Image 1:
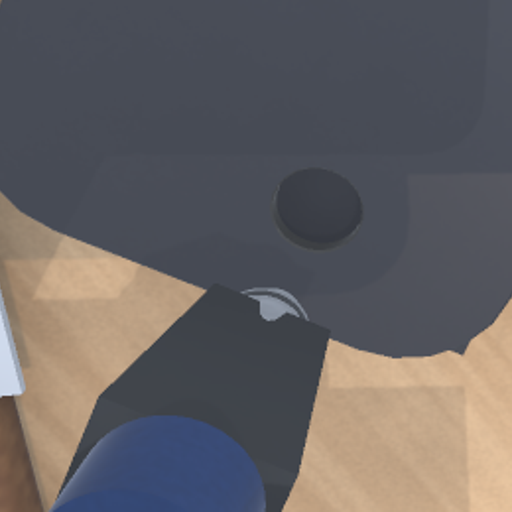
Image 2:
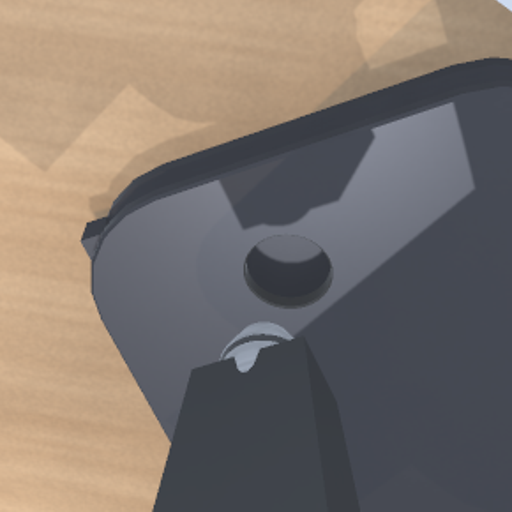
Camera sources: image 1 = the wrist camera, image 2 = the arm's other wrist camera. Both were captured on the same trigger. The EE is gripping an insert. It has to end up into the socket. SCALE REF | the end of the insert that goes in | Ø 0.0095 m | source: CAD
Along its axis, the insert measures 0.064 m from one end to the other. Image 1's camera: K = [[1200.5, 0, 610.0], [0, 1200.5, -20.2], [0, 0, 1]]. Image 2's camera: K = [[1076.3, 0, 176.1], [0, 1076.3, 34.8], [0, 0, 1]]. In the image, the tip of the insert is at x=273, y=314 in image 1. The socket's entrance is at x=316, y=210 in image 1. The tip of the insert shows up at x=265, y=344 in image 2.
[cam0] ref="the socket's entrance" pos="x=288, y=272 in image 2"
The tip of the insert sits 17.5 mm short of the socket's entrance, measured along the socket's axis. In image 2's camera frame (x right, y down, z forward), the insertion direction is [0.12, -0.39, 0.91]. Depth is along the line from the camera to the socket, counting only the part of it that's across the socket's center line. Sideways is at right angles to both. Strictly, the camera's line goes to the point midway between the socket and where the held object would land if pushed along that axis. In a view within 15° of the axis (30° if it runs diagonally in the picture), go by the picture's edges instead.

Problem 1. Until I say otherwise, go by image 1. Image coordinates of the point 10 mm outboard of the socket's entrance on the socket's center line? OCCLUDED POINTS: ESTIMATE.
x=297, y=249
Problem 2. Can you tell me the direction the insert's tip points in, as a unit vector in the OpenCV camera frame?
[-0.01, -0.21, 0.98]
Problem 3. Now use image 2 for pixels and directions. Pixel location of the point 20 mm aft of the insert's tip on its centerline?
x=262, y=492
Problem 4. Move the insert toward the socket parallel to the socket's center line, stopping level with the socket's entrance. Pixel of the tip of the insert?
x=272, y=250
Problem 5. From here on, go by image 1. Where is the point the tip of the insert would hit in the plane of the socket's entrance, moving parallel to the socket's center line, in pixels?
x=310, y=237
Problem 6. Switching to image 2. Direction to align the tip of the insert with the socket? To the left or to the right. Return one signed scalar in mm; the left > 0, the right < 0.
-2.1
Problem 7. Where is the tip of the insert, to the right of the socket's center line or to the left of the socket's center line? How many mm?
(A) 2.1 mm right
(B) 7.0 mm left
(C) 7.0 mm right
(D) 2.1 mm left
D
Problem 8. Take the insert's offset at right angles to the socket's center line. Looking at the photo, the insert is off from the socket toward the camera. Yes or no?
Yes
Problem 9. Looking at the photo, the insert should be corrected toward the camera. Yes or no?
No
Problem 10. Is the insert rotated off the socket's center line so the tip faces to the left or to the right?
Left
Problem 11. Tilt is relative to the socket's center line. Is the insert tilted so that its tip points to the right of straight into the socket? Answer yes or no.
no
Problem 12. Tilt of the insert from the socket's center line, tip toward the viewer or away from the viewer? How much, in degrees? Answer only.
Toward, 1 deg
